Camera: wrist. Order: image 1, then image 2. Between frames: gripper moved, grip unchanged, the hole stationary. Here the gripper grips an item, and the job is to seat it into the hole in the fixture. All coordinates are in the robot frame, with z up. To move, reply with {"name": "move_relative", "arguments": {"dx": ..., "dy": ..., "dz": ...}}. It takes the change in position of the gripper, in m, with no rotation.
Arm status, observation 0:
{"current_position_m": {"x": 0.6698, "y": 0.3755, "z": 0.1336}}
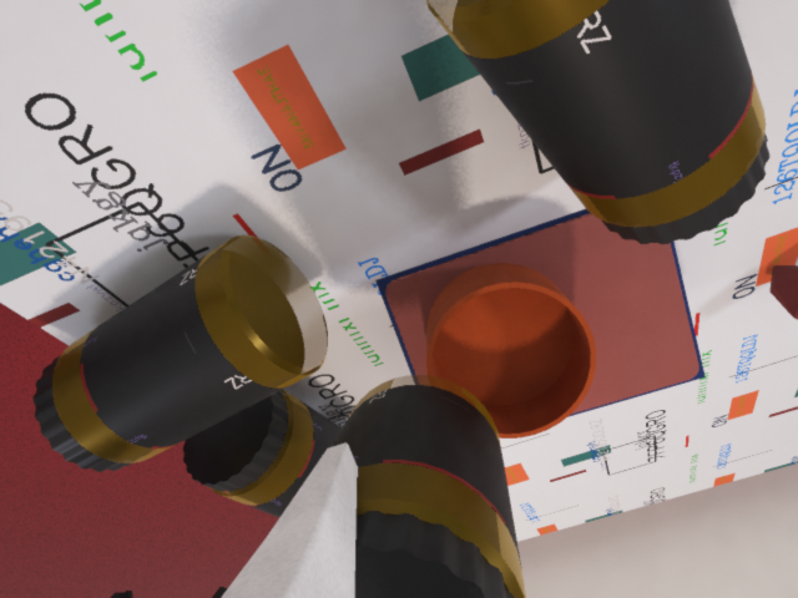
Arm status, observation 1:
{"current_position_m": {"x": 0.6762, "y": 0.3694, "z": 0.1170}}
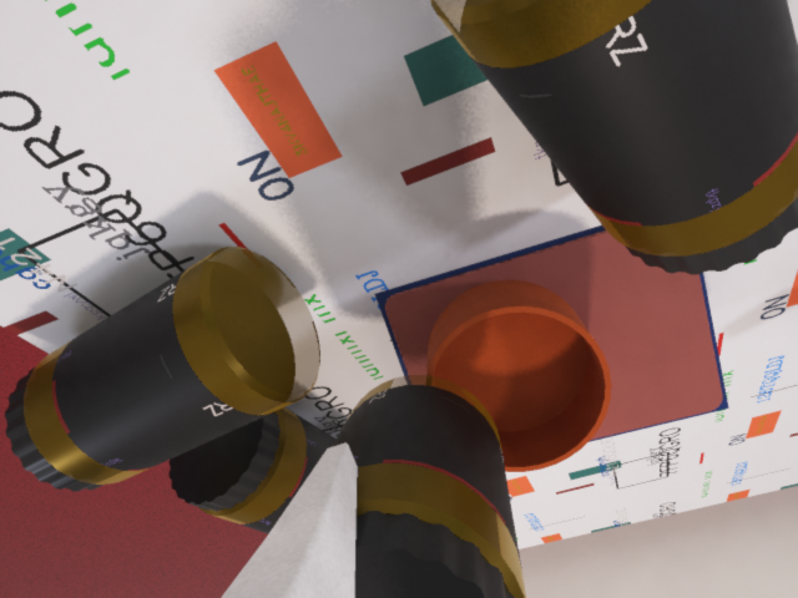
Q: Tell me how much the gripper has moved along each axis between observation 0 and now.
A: {"x": 0.0064, "y": -0.0061, "z": -0.0166}
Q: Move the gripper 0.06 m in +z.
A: {"name": "move_relative", "arguments": {"dx": 0.0000, "dy": 0.0000, "dz": 0.0600}}
